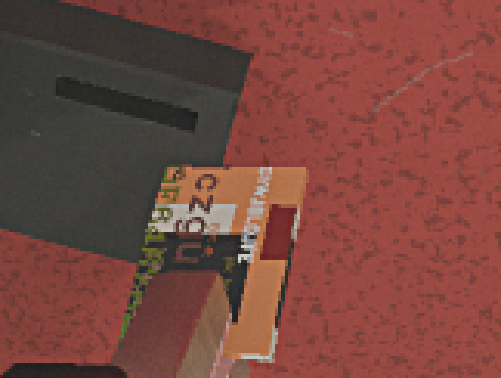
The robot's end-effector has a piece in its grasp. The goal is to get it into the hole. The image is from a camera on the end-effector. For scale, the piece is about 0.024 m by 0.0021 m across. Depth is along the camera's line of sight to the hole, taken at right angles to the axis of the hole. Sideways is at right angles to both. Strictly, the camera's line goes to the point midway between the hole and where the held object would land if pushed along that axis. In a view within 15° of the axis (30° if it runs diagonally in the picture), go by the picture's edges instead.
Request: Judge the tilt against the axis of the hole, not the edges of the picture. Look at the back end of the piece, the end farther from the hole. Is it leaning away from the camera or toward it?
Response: Away
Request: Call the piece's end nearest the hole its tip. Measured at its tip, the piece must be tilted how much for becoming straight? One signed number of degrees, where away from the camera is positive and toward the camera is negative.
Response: +18°
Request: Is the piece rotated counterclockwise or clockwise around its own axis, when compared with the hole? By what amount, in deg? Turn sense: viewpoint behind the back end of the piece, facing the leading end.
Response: Counterclockwise, 25 degrees
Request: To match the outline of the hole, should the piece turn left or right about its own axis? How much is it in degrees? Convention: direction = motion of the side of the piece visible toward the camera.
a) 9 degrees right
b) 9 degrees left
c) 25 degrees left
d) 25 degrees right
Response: d
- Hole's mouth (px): (124,104)
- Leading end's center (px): (236,169)
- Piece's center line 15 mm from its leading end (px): (215,250)
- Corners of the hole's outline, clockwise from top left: (56,76), (198,113), (193,133), (53,97)
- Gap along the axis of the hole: 13.7 mm
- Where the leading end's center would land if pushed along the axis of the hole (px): (249,121)
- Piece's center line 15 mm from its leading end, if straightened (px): (220,231)
